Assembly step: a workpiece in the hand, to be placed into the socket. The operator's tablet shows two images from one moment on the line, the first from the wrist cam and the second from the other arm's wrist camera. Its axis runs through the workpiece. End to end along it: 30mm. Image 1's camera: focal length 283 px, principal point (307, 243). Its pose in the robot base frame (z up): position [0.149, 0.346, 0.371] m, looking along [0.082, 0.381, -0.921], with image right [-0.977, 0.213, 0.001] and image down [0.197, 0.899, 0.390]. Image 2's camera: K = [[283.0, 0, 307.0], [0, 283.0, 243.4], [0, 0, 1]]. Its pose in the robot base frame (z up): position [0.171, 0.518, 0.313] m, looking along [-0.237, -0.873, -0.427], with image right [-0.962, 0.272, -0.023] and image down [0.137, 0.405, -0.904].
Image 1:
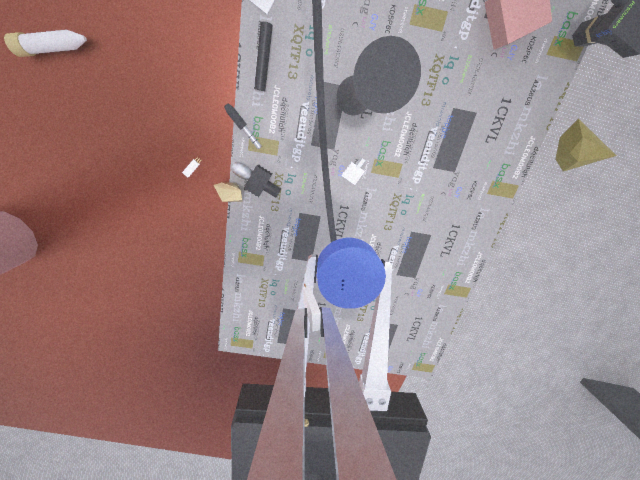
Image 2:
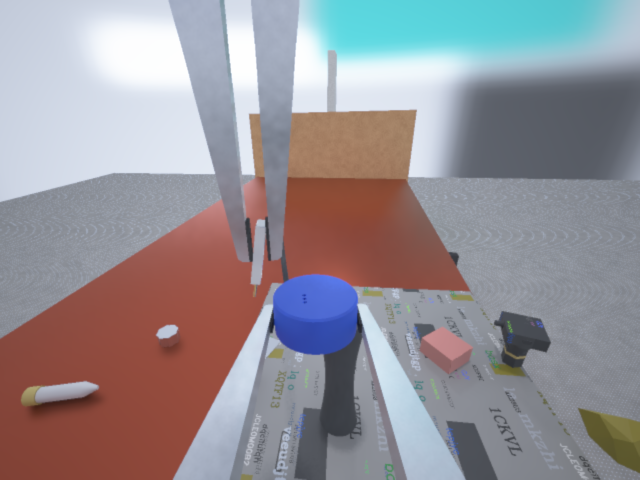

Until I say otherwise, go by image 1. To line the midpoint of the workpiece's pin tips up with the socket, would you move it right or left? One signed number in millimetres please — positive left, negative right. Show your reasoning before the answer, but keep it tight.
Tip at (304, 288), socket at (342, 285)
Gap along the axis ≈ 3.7 mm
Pushed straight in, it lands at (304, 285)
Its miss has a component of 37.6 px left
Scale that way ≈ 1.92 px/mm
Offset = 37.6 / 1.92 = 19.6 mm
Answer: -19.6
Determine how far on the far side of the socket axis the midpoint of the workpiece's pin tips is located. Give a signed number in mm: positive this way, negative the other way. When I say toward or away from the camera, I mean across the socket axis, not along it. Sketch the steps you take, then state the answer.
Image 1: tip at (304, 288), socket at (342, 285)
Image 2: tip at (255, 293), socket at (304, 298)
Let g be the gap along the axis, d the offset away from image 1's camera, and s the offset to the right in image 1
s ≈ -19.6 mm
In image 1 it looks -2.8 mm out along the axis: 0.49 g + 0.87 d + 0.12 s = -2.8
In image 2 it looks 2.8 mm out along the axis: 0.84 g - 0.54 d + 0.09 s = 2.8
Solving: g = 3.7 mm, d = -2.6 mm
Answer: -2.6
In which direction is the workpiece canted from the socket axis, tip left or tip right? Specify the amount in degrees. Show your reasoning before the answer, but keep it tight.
Tip at (304, 288)
20 mm back along its center line: (312, 310)
If it were straight, that would be at (304, 310)
The difference has a component of 7.5 px right
At about 2.26 px/mm, that's 7.5 / 2.26 = 3.3 mm
Its tail end leans asin(3.3 / 20) = 9° that way, so its tip points left
Answer: left, 9°
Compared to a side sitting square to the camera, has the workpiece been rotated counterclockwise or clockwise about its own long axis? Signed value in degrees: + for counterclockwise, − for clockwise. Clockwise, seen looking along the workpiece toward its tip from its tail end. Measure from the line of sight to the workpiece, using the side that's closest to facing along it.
-16
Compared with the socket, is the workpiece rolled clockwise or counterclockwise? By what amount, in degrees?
counterclockwise, 1°
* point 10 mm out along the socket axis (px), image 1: (345, 295)
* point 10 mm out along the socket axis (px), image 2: (303, 277)
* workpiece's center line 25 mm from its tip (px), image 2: (260, 234)
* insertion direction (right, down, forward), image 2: [0.02, 0.93, 0.38]
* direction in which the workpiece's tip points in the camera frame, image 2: [-0.14, 0.93, 0.35]
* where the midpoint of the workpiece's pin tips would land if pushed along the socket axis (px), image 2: (256, 300)
